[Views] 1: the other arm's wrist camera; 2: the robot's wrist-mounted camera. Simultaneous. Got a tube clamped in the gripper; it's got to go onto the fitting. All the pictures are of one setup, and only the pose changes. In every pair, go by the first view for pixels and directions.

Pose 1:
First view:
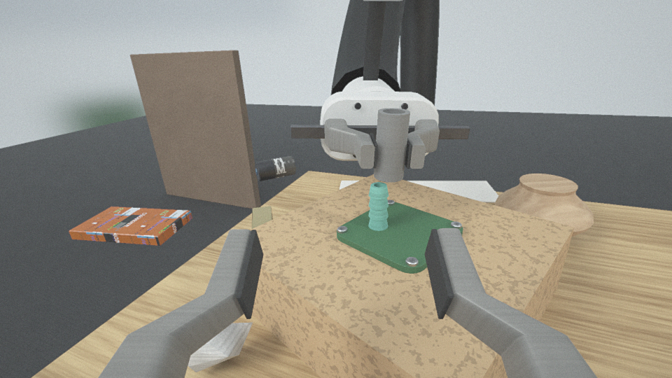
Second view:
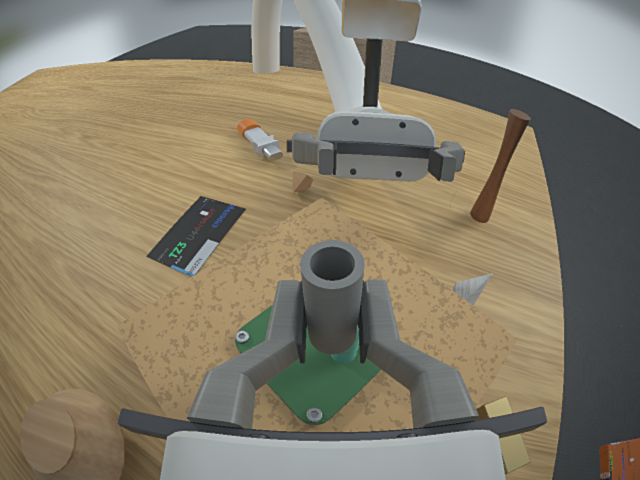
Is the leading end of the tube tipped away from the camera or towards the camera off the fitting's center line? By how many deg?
away, 2 degrees
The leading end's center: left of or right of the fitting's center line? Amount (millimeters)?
right, 5.9 mm
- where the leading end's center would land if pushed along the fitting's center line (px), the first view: (388, 180)
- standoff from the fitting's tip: 2.8 mm

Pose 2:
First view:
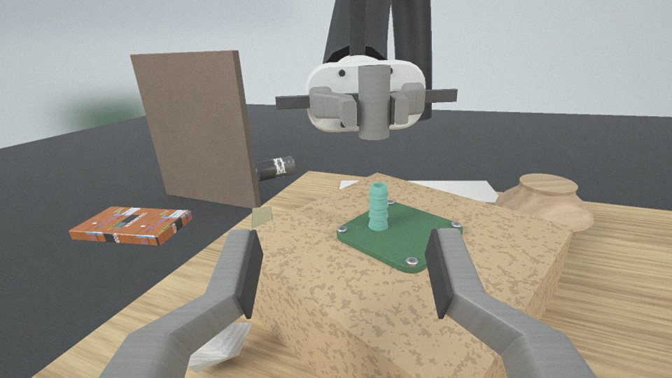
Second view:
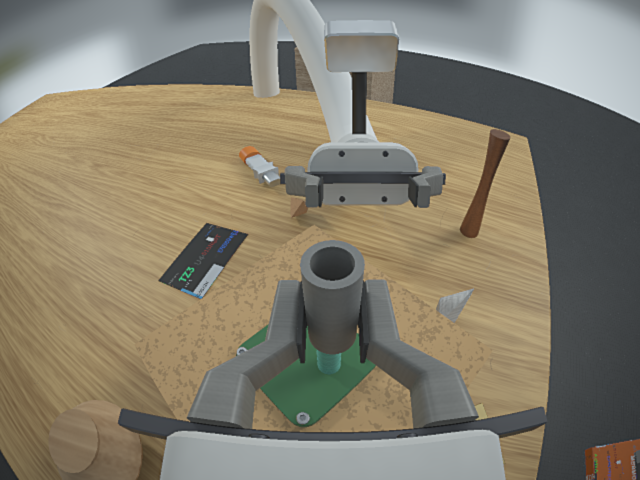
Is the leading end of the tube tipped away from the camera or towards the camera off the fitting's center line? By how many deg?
0 degrees
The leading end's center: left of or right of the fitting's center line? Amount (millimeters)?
left, 3.3 mm
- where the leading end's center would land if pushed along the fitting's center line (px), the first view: (373, 178)
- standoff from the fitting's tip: 27.9 mm
